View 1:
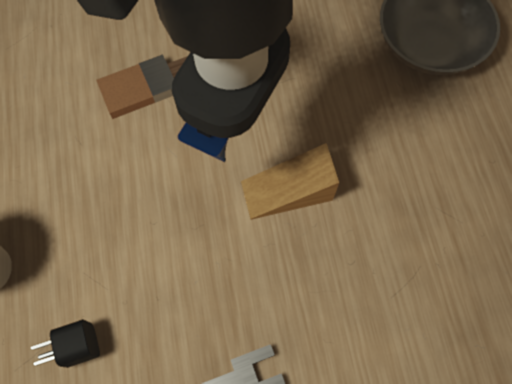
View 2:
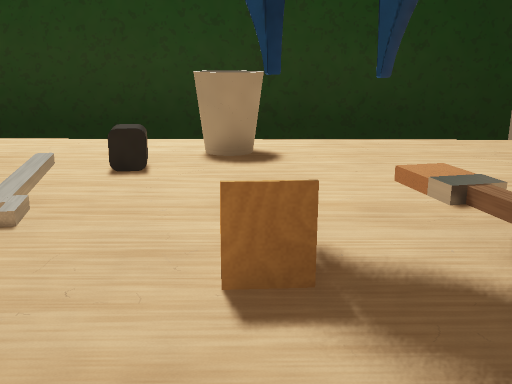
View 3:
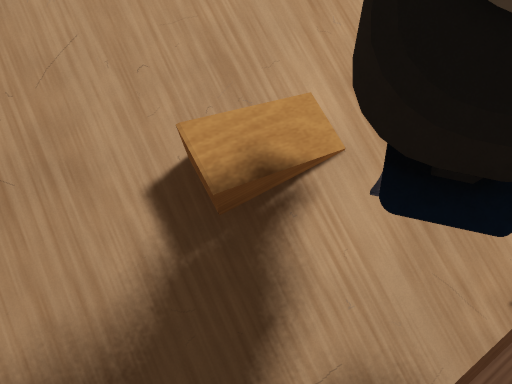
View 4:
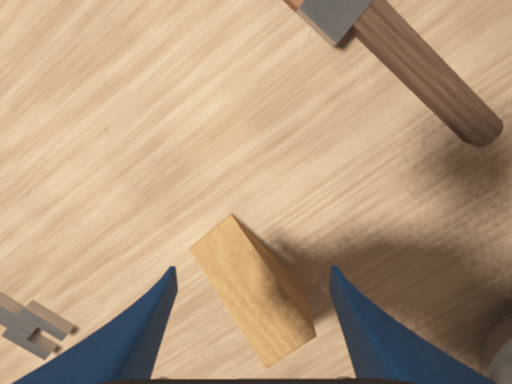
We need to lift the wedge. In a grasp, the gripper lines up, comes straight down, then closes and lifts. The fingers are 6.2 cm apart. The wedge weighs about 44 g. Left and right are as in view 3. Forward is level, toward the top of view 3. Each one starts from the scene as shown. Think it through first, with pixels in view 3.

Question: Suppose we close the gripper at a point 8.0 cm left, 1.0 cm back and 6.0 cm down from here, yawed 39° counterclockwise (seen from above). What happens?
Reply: Open fingertips: (178, 130) and (231, 237)
Their height above the table: 2.2 cm
Way in: clear.
The fingers overlap it by 2.3 cm from their tips.
Width at the pads: 3.8 cm
Once gripped, the pads press on it head-on.
Weight: about 44 g
Center of mass: (248, 153), 2.6 cm horizontally from the middle of where it's gripped
The pads can hold that.
Answer: It's held firmly, and lifts cleanly.

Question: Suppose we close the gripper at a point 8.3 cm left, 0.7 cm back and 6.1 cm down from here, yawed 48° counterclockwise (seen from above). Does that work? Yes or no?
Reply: Open fingertips: (163, 130) and (232, 227)
Their height above the table: 2.1 cm
Way in: clear.
The fingers overlap it by 2.4 cm from their tips.
Width at the pads: 3.8 cm
Once gripped, the pads press on it head-on.
Weight: about 44 g
Center of mass: (248, 153), 2.7 cm horizontally from the middle of where it's gripped
The pads can hold that.
Answer: Yes

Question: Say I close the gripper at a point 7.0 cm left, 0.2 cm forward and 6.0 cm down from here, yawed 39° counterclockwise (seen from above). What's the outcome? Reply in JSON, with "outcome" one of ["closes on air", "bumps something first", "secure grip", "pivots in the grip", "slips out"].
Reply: Open fingertips: (197, 110) and (250, 215)
Their height above the table: 2.2 cm
Way in: clear.
The fingers overlap it by 2.0 cm from their tips.
Width at the pads: 3.8 cm
Once gripped, the pads press on it head-on.
Weight: about 44 g
Center of mass: (248, 153), 1.4 cm horizontally from the middle of where it's gripped
The pads can hold that.
Answer: {"outcome": "secure grip"}

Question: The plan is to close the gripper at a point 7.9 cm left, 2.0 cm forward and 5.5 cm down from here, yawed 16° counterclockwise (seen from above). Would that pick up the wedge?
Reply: Open fingertips: (203, 67) and (208, 182)
Their height above the table: 2.7 cm
Way in: a finger hits the wedge at (207, 176).
Answer: No

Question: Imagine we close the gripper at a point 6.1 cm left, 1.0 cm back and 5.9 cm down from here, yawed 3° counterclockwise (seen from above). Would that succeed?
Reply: Open fingertips: (230, 244) and (252, 124)
Their height above the table: 2.3 cm
Way in: a finger hits the wedge at (243, 119).
Answer: No.
